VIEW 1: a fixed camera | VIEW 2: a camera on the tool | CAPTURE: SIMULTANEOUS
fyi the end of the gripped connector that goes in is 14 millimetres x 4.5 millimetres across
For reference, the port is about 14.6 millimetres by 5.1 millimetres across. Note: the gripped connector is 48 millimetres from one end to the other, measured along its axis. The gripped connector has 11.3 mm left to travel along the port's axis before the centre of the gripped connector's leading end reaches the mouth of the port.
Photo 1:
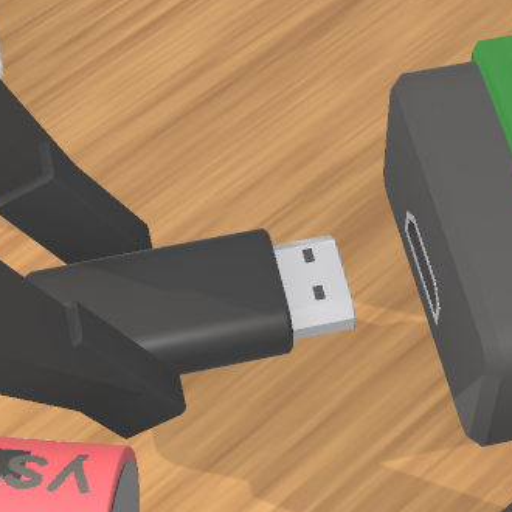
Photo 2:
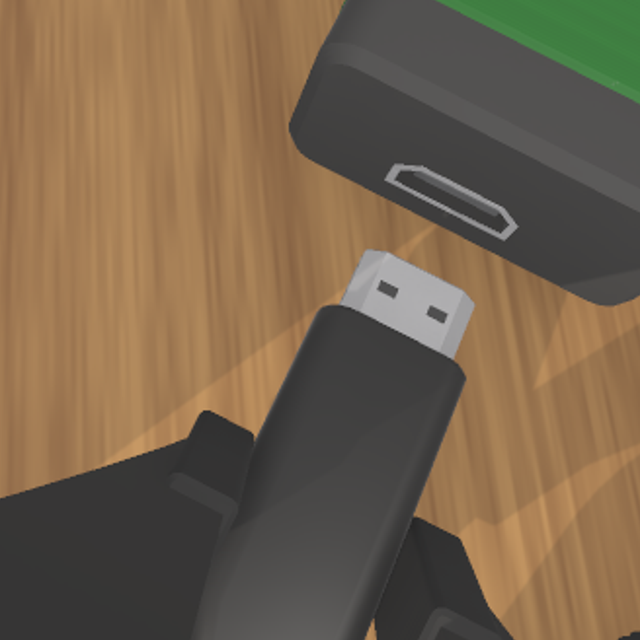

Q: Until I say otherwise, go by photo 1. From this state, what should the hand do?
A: It's lined up and straight, so push it straight in.
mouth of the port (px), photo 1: (422, 262)
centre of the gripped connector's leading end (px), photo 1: (343, 277)
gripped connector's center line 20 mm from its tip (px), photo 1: (201, 304)
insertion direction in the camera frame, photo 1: [0.98, -0.18, 0.12]
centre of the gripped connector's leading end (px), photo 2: (420, 276)
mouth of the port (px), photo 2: (453, 198)
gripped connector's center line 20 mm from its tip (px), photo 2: (352, 432)
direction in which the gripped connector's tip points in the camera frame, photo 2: [0.41, -0.79, 0.46]
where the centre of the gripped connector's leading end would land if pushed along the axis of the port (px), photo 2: (454, 198)
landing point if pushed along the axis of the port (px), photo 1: (422, 261)
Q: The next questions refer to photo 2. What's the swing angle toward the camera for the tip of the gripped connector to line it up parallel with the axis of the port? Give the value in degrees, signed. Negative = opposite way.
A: 0
